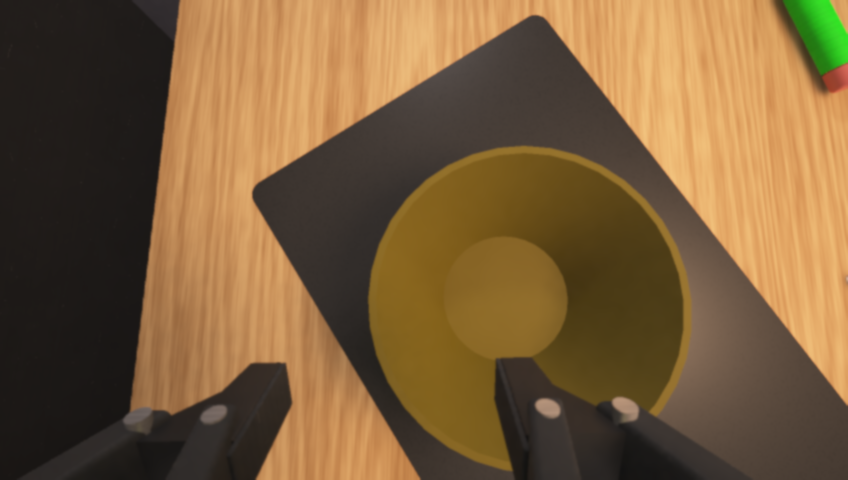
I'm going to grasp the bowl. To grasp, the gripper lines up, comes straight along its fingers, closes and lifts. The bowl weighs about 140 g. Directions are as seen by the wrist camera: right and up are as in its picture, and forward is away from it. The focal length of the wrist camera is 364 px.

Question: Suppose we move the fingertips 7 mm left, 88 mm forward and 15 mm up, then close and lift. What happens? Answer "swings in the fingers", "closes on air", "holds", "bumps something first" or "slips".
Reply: swings in the fingers
